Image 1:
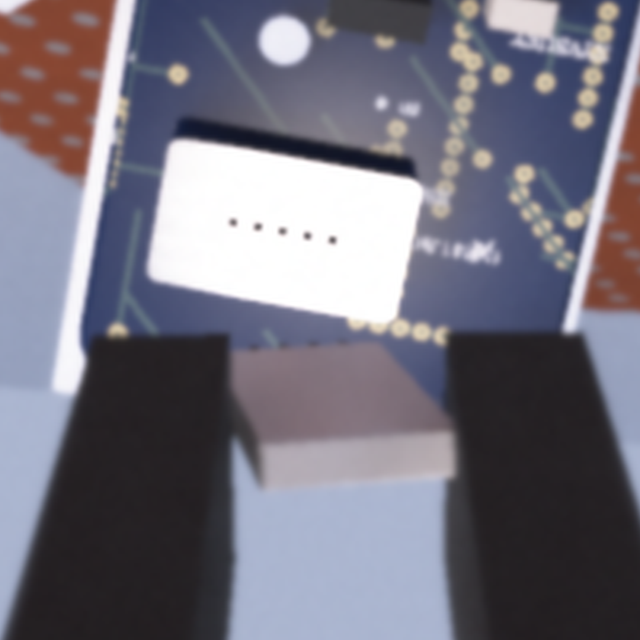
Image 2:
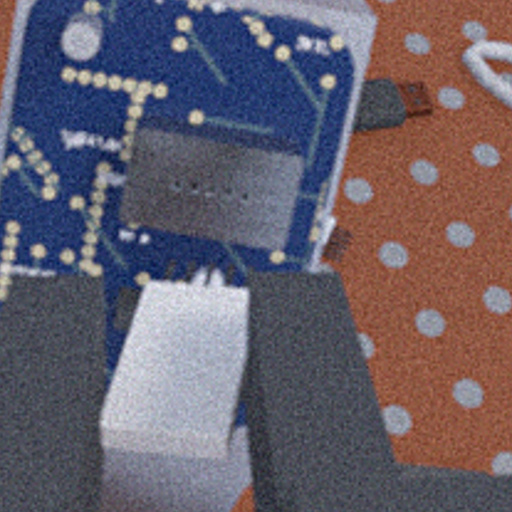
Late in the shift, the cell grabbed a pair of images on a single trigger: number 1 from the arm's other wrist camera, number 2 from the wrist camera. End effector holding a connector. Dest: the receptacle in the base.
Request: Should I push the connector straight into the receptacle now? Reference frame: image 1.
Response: No. Tilt the connector's tail end 10° left and 12° farther from the camera, pivoting on its tip. Twist it 11° clockwise, as seen from its tail end. Shift the connector 1 mm left. Then push it straight in.
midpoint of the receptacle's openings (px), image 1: [282, 231]
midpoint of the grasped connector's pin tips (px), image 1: [283, 348]
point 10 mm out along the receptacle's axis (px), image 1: [280, 268]
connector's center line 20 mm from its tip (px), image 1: [323, 407]
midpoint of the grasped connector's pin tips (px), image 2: [212, 264]
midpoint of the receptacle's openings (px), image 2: [211, 190]
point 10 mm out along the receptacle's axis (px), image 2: [213, 214]
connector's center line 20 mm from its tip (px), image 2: [185, 361]
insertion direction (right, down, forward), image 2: [0.01, -0.25, 0.97]
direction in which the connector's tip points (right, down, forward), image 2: [0.18, -0.43, 0.88]
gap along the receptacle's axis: 28 mm
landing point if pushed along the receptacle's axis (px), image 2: [206, 189]
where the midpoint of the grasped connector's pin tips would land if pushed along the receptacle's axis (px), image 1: [290, 232]
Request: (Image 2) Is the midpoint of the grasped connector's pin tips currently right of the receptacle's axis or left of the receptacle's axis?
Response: left
